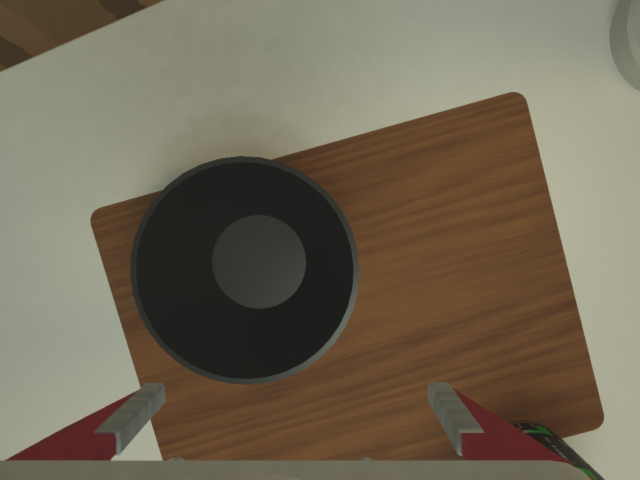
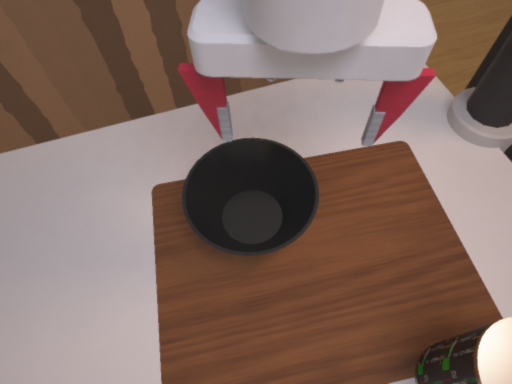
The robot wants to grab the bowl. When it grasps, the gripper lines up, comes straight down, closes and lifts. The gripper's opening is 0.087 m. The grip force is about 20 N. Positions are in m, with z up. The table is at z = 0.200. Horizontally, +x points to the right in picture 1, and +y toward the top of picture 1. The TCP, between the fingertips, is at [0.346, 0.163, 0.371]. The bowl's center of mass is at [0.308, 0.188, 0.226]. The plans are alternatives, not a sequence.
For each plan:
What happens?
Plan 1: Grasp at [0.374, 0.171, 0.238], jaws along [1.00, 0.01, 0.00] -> It swings in the fingers, since they grip too far from its center of mass.
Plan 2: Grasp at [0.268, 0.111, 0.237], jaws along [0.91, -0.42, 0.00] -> The fingers miss it, and close on air.
